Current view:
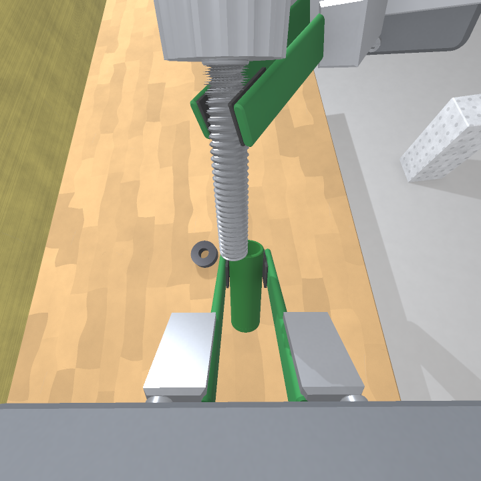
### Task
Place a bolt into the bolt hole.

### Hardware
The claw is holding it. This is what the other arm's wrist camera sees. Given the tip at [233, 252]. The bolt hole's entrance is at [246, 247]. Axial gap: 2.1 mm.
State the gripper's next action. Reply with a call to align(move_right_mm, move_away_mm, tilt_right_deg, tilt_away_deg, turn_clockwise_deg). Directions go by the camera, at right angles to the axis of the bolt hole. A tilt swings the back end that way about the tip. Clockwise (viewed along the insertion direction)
align(5.4, 7.3, 1, 10, 0)

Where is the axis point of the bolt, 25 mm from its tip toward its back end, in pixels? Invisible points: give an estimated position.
[231, 198]

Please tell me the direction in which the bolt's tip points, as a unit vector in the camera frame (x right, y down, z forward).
[0.01, 0.79, 0.62]

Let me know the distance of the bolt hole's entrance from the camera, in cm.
9.8 cm

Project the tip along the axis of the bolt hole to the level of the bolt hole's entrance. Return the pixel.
[234, 256]
